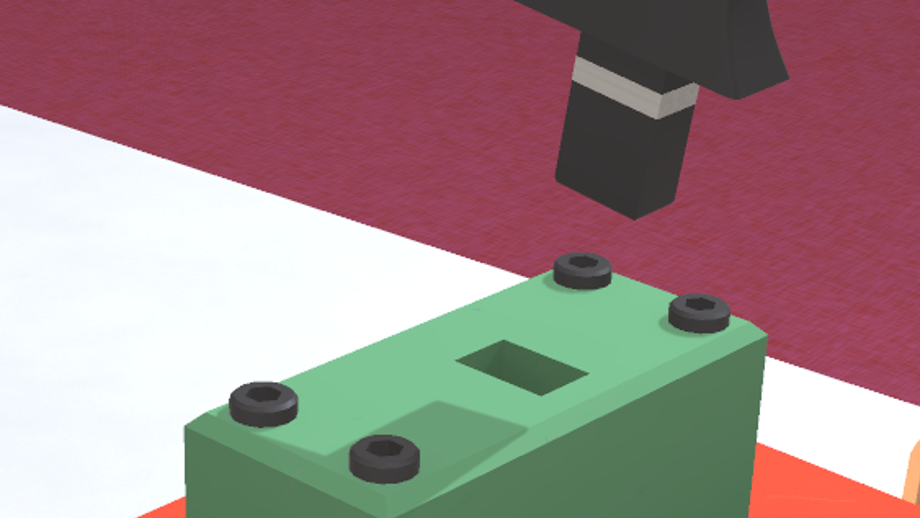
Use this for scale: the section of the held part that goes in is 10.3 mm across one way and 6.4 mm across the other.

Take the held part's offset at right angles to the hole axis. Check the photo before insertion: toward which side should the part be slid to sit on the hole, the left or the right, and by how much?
The left, 8 mm

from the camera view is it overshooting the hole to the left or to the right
to the right

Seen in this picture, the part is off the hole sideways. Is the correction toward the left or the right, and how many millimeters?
Toward the left, 8 mm

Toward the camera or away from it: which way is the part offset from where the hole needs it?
Away

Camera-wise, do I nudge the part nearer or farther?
nearer

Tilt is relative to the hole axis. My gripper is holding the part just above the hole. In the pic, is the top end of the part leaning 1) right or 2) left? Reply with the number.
1

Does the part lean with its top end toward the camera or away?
toward

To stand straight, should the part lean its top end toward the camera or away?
away
